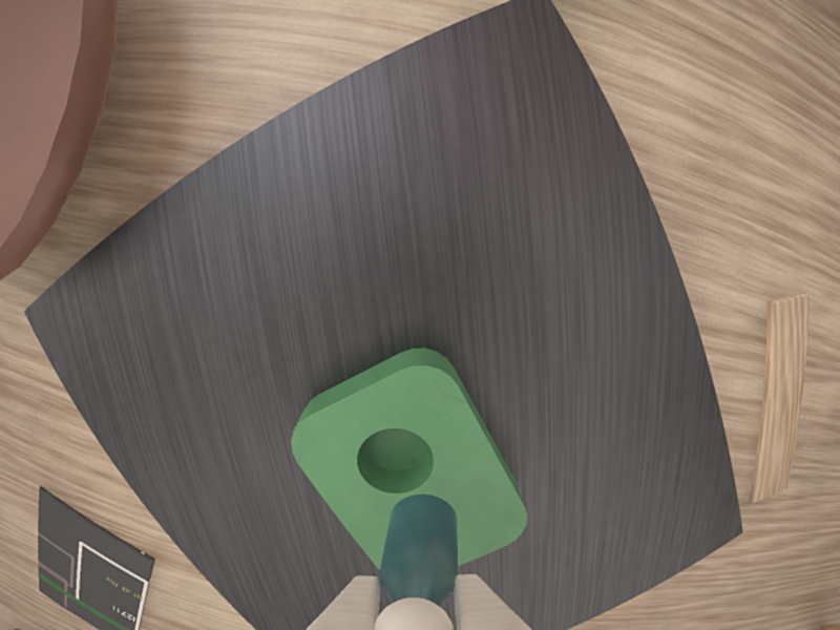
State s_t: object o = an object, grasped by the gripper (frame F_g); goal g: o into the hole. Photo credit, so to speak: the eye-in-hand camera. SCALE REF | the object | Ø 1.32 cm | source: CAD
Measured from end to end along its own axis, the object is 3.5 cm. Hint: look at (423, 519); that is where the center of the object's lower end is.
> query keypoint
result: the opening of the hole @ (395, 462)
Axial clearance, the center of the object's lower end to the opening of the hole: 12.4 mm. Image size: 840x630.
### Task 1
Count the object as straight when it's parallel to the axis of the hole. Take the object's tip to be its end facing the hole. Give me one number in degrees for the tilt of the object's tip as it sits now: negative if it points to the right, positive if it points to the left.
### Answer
-4°
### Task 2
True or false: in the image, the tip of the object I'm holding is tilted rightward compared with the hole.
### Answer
True
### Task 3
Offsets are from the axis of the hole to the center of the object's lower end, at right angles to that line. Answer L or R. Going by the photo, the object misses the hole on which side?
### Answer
R
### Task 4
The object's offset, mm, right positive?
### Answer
5.8 mm
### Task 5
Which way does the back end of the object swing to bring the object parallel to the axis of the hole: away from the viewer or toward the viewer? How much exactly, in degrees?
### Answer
0°
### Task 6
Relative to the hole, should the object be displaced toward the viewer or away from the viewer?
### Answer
Toward the viewer
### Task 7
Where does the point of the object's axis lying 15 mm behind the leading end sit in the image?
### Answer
(419, 571)
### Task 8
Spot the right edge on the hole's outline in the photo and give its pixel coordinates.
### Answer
(433, 462)
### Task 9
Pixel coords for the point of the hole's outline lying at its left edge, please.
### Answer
(356, 461)
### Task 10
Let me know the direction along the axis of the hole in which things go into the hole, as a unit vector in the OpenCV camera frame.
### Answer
[-0.02, -0.23, 0.97]
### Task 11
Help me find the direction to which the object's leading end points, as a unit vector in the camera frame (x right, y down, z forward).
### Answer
[0.06, -0.23, 0.97]
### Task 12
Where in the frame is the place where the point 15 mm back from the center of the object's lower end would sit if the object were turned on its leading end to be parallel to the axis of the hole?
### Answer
(425, 571)
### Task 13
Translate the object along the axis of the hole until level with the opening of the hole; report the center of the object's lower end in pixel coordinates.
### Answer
(422, 485)
